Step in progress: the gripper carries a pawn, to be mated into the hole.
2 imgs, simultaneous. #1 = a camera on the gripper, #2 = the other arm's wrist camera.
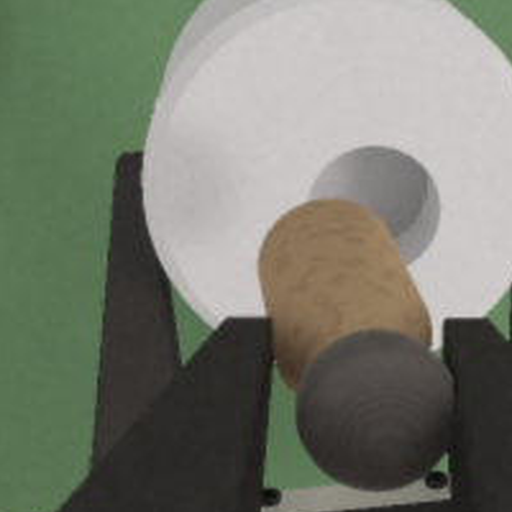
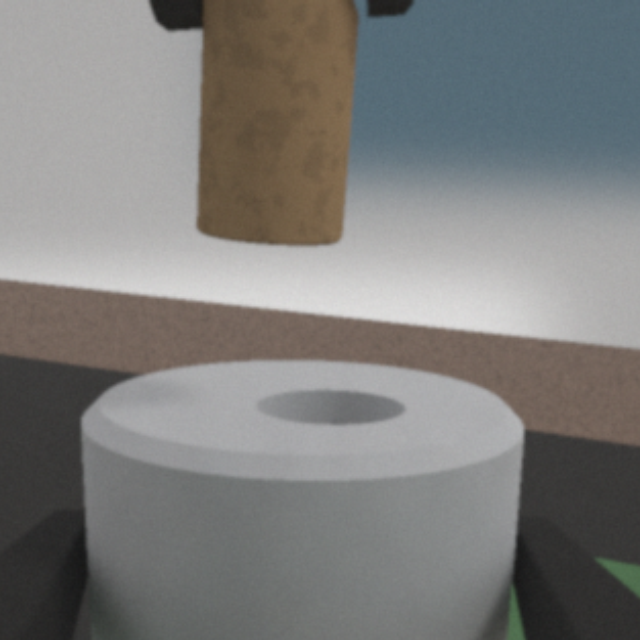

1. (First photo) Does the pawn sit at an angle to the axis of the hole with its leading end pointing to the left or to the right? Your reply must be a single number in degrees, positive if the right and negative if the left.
-2
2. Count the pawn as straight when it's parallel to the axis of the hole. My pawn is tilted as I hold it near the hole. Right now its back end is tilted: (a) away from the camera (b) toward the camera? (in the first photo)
a
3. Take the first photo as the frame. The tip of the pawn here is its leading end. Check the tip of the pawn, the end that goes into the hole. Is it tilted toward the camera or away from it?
Toward the camera
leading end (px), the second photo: [269, 236]
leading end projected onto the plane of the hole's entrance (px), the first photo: [318, 218]
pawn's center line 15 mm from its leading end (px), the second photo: [276, 110]
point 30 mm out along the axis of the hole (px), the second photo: [336, 171]
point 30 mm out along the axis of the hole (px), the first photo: [396, 275]
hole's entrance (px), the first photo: [374, 211]
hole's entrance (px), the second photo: [330, 406]
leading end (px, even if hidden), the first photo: [327, 264]
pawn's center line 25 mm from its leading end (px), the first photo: [351, 336]
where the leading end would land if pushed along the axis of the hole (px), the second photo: [268, 405]
